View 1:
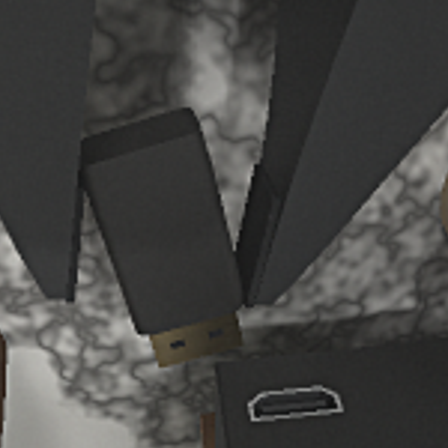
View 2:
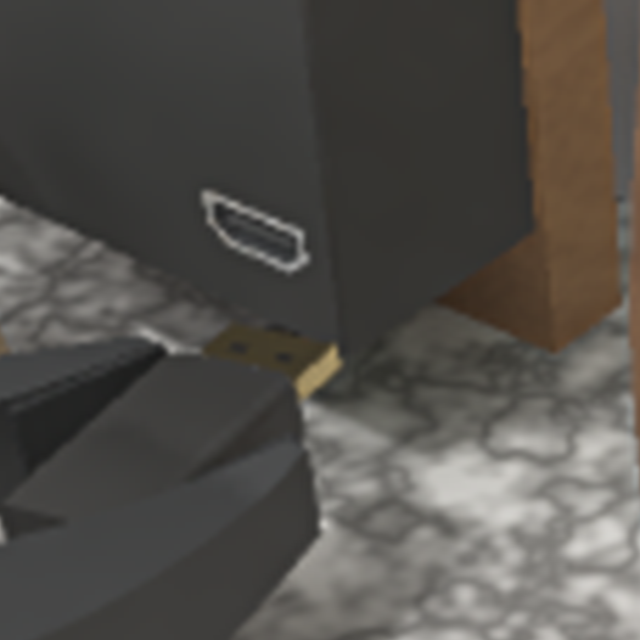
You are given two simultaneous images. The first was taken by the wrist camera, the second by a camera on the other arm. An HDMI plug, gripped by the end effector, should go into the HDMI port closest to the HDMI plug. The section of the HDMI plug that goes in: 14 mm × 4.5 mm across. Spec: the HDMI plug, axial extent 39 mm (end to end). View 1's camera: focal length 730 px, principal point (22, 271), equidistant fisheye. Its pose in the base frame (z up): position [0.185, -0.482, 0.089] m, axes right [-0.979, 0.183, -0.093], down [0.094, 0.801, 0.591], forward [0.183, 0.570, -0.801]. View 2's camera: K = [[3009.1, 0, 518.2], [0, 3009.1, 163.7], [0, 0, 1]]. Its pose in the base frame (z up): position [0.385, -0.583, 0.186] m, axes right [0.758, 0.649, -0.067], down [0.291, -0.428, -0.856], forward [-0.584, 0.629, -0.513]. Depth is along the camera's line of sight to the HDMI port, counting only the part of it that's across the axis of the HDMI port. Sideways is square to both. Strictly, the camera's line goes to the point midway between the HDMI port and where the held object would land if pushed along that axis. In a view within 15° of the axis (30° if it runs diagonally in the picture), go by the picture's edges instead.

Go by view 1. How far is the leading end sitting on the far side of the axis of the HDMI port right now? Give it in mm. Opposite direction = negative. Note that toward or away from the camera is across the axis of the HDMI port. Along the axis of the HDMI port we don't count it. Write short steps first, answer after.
View 1: leading end at (199, 349), HDMI port at (294, 403)
View 2: leading end at (287, 349), HDMI port at (255, 234)
Let g be the gap along the axis, d the offset away from view 1's camera, and s the offset to the right in view 1
s ≈ -16.1 mm
In view 1 it looks 7.2 mm out along the axis: 0.69 g + 0.73 d + 0.07 s = 7.2
In view 2 it looks 12.5 mm across the axis (down is positive): 0.66 d - 0.75 s = 12.5
Solving: g = 11.4 mm, d = 0.6 mm
Final answer: 0.6

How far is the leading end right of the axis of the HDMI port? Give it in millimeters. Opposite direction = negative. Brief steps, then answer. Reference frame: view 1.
Leading end at (199, 349), HDMI port at (294, 403)
Gap along the axis ≈ 11.3 mm
Pushed straight in, it lands at (201, 397)
Its miss has a component of 93.5 px left
Scale that way ≈ 5.82 px/mm
Offset = 93.5 / 5.82 = 16.1 mm
Final answer: -16.1

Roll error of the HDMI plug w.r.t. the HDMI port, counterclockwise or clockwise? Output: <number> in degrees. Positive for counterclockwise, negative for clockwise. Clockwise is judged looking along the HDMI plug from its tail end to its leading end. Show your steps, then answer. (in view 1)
Across its leading end, its midline runs from (158, 360) to (241, 337)
Matched to the HDMI port, that would run from (157, 358) to (242, 339)
So it's rolled about 5° counterclockwise
Final answer: 5

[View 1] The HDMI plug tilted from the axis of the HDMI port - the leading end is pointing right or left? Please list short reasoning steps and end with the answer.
Leading end at (199, 349)
30 mm back along its center line: (153, 192)
If it were straight, that would be at (191, 186)
The difference has a component of 37.6 px left
At about 7.21 px/mm, that's 37.6 / 7.21 = 5.2 mm
Its tail end leans asin(5.2 / 30) = 10° that way, so its leading end points right
Final answer: right

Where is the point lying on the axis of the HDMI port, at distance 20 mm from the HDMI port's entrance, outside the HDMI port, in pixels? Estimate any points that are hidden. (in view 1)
(302, 311)

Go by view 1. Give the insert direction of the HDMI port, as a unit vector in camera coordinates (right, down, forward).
[0.18, 0.80, 0.57]

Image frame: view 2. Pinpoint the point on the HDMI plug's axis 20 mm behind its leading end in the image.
(179, 450)

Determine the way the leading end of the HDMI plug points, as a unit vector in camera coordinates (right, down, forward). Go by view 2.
[0.51, -0.48, 0.72]

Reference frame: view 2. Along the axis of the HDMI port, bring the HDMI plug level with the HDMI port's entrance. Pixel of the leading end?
(358, 302)

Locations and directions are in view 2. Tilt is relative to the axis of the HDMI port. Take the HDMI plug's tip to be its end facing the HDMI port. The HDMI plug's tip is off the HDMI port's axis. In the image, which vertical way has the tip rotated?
Up

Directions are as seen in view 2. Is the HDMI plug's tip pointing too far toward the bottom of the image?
No

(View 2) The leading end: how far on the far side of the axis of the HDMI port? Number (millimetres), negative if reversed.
-9.8

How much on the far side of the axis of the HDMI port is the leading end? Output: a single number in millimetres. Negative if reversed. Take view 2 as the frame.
-9.8
